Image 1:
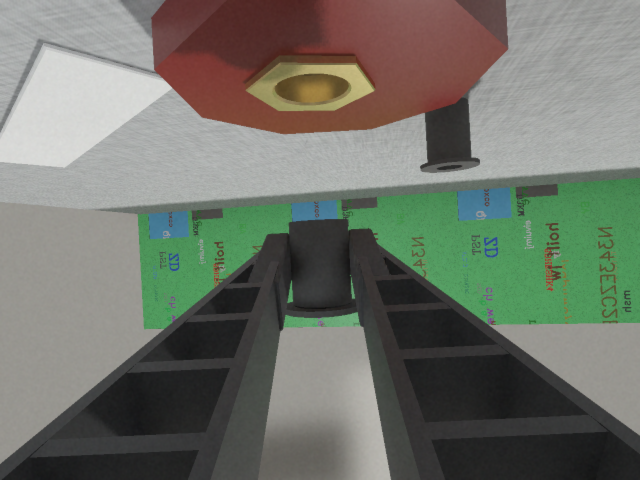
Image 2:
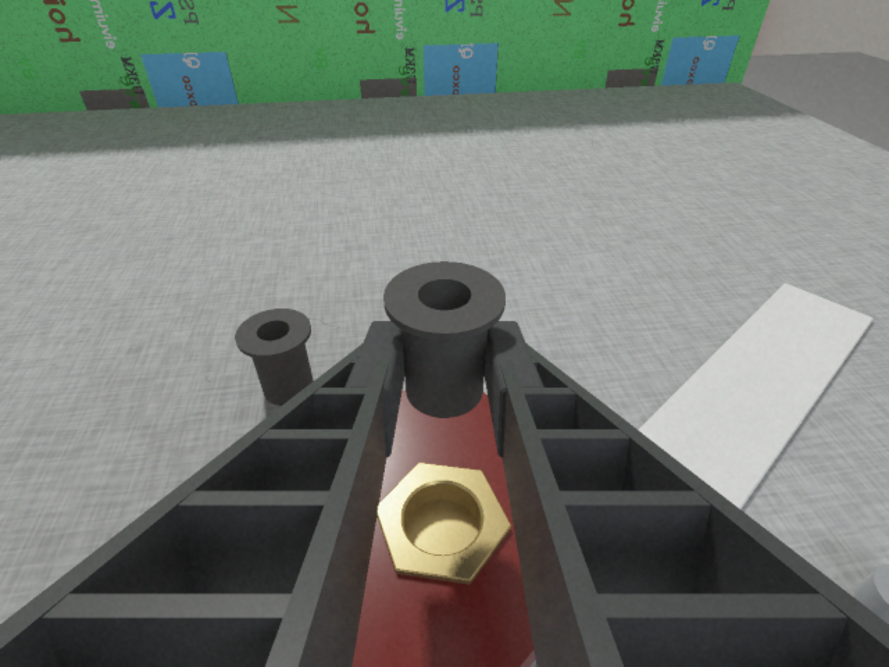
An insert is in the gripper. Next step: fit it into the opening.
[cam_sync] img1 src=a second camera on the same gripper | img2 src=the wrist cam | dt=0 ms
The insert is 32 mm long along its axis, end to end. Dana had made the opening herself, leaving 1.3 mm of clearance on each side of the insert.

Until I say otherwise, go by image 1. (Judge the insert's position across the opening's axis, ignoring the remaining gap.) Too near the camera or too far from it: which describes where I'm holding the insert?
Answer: Too far from it.
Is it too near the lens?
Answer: No
